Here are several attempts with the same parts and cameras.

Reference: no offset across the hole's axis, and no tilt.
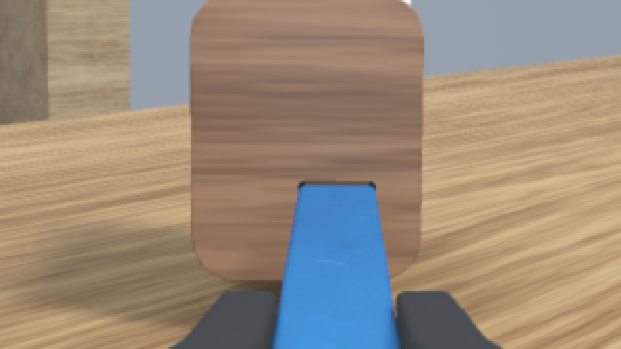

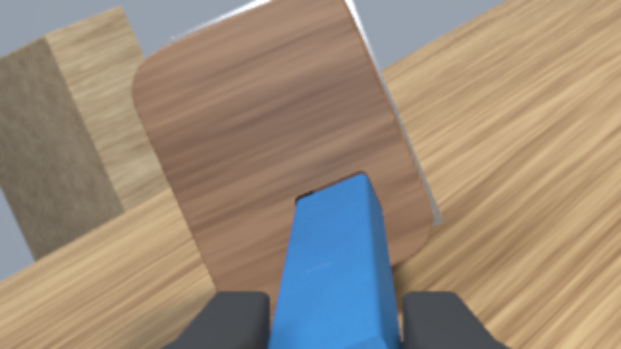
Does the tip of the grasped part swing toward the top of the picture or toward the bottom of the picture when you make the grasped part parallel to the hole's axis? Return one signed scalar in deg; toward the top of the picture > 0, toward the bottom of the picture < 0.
-0.1

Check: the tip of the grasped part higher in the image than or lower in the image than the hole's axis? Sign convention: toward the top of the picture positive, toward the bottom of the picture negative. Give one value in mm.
0.1

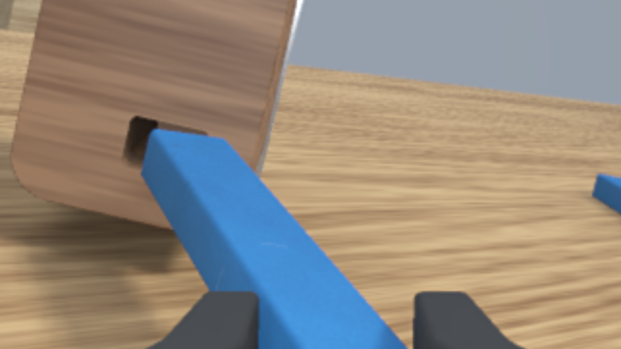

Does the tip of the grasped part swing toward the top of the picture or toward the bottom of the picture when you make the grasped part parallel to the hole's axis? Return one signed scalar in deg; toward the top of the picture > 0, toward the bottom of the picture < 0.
-9.3

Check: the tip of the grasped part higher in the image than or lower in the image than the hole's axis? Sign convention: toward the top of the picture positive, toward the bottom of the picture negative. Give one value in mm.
-0.9

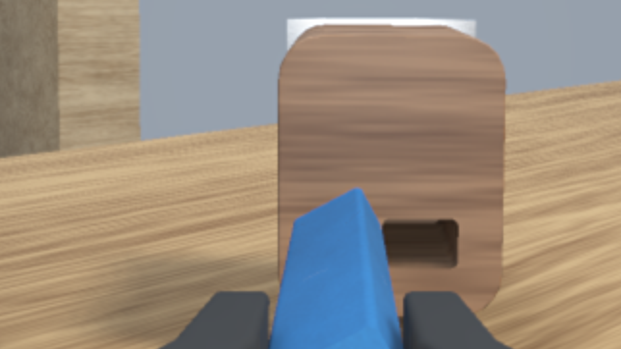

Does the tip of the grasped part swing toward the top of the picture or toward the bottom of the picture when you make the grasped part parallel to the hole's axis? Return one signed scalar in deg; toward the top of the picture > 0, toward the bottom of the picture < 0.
1.4

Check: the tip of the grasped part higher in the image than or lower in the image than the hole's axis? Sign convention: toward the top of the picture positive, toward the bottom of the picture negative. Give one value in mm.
6.7
